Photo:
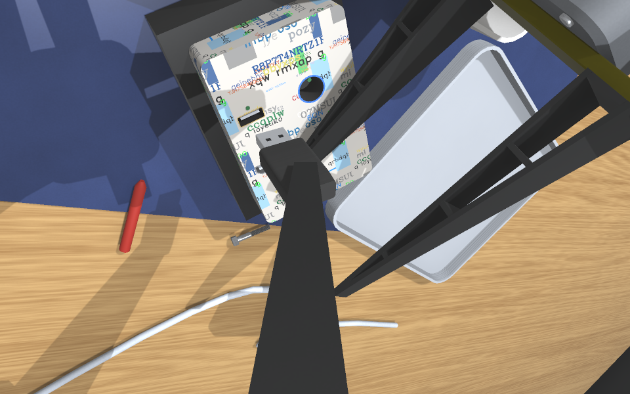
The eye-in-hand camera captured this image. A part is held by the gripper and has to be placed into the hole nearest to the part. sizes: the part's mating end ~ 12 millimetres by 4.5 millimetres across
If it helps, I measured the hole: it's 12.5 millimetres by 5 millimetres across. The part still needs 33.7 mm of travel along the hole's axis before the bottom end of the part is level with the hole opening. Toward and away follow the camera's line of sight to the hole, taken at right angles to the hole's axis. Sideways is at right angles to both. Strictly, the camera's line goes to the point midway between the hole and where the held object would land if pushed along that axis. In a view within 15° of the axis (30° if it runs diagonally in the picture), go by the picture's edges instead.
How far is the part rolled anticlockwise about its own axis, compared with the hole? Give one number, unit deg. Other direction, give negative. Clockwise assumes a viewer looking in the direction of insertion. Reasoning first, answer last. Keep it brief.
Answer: Across its tip, its midline runs from (255, 138) to (283, 131)
Matched to the hole, that would run from (256, 141) to (282, 128)
So it's rolled about 12° clockwise
Final answer: -12
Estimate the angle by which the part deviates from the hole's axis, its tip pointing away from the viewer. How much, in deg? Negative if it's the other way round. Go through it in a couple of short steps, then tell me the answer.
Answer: Tip at (269, 134)
20 mm back along its center line: (289, 162)
If it were straight, that would be at (288, 160)
The difference has a component of 2.8 px away from the viewer
At about 2.06 px/mm, that's 2.8 / 2.06 = 1.4 mm
Its rear end leans asin(1.4 / 20) = 4° that way, so its tip points toward the viewer
Final answer: -4
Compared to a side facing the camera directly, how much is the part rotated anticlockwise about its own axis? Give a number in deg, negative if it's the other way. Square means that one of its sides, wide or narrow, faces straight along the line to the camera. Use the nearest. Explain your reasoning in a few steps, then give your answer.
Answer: Across its tip, its midline runs from (255, 138) to (283, 131)
Square to the camera, that would run from (257, 143) to (281, 126)
So it's rolled about 25° clockwise
Final answer: -25
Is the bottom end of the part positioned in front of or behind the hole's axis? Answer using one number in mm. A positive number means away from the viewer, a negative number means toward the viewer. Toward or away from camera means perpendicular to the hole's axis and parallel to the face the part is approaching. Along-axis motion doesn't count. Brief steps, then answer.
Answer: Tip at (269, 134), hole at (251, 117)
Gap along the axis ≈ 33.7 mm
Pushed straight in, it lands at (243, 99)
Its miss has a component of 18.7 px toward the viewer
Scale that way ≈ 1.89 px/mm
Offset = 18.7 / 1.89 = 9.9 mm
Final answer: -9.9
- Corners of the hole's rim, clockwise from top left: (237, 118), (261, 107), (264, 116), (240, 127)
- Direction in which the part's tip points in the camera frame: [-0.44, -0.61, 0.65]
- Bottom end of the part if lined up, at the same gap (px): (277, 153)
